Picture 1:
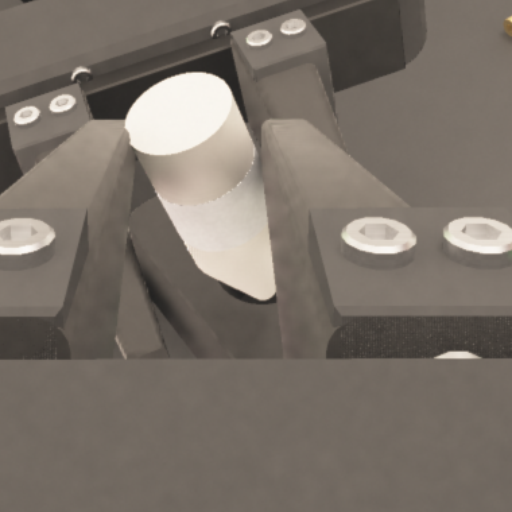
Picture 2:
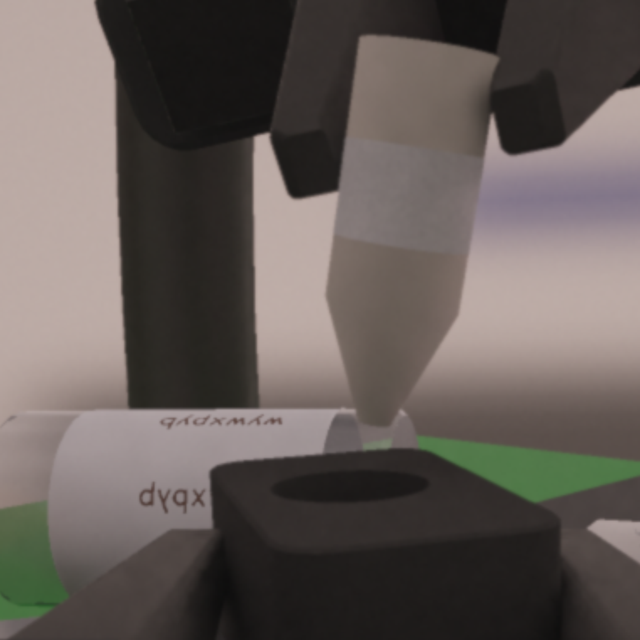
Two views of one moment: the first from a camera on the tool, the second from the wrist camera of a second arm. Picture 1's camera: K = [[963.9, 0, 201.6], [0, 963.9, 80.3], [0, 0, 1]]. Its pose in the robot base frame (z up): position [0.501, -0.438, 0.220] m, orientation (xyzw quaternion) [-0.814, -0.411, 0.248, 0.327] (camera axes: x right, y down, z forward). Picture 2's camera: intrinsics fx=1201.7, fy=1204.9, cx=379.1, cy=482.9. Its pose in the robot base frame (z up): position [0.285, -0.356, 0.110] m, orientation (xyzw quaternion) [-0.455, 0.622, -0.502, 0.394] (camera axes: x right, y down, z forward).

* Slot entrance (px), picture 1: (264, 261)
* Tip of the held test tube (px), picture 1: (264, 289)
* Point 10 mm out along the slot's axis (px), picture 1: (258, 224)
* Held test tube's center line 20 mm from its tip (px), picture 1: (226, 212)
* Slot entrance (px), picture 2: (350, 485)
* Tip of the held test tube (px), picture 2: (374, 422)
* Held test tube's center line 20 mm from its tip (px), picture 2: (400, 249)
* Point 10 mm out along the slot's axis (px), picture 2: (346, 394)
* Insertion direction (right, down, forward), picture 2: [0.03, 0.98, 0.20]
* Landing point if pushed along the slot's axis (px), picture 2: (375, 468)
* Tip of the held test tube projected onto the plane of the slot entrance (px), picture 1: (268, 309)
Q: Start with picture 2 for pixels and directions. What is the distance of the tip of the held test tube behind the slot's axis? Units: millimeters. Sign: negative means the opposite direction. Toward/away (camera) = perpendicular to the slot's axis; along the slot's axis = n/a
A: 9
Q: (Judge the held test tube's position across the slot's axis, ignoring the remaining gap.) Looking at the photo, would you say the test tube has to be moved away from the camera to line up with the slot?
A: No
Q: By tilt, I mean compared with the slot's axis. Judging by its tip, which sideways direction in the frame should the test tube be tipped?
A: Right
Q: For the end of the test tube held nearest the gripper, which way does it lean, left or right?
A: right
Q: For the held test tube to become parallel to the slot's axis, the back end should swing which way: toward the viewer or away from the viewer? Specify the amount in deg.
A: Away, 4°
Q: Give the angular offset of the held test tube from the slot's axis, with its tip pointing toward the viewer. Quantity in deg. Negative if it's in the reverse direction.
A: -4
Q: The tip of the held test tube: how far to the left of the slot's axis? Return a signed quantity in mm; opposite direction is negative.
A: -3
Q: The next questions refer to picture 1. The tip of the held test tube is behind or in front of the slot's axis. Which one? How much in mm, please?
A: In front, 10 mm
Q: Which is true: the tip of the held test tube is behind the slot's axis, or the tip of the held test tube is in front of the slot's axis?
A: In front
